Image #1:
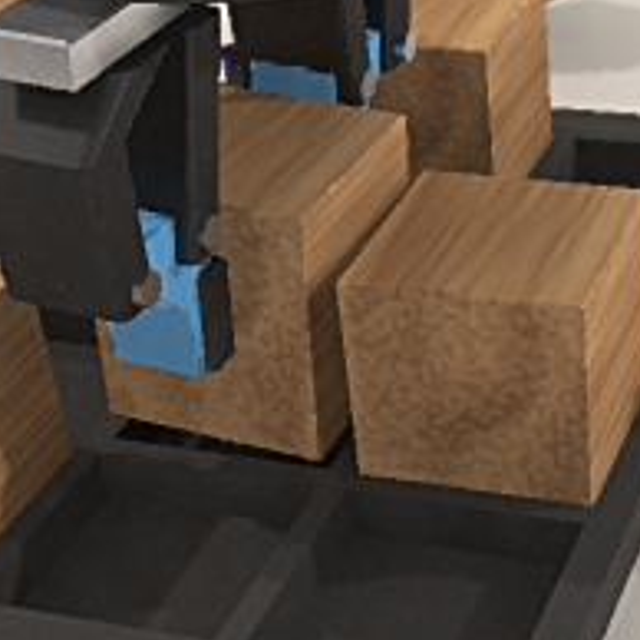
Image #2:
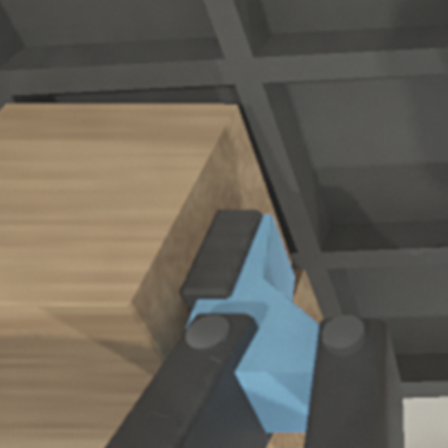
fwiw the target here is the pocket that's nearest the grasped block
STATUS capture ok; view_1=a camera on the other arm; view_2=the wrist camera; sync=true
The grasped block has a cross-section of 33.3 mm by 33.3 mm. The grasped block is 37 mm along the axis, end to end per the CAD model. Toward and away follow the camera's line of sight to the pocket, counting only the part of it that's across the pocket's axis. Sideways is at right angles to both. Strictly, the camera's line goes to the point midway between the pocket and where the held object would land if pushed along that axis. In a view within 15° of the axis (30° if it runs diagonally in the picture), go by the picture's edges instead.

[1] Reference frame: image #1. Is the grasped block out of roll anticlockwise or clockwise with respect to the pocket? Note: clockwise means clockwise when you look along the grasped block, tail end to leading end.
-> clockwise

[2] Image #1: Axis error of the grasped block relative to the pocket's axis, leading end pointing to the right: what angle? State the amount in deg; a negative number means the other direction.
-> -3

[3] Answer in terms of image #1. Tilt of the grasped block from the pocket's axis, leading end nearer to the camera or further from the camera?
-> further

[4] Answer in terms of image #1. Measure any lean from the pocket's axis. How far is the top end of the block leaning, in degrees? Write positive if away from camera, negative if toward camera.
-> -2°
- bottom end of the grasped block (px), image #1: (266, 377)
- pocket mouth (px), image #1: (267, 390)
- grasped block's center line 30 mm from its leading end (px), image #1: (249, 194)
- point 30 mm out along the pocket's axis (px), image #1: (238, 207)
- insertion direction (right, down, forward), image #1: [0.06, 0.81, 0.58]
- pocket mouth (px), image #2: (167, 181)
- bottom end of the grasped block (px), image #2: (164, 189)
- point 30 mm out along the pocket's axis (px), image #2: (75, 320)
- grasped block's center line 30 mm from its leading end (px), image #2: (75, 341)
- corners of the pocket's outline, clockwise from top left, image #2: (10, 95), (234, 83), (298, 253), (111, 261)
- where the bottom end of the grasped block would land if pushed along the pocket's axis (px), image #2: (169, 181)
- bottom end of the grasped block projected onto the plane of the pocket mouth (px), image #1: (268, 389)
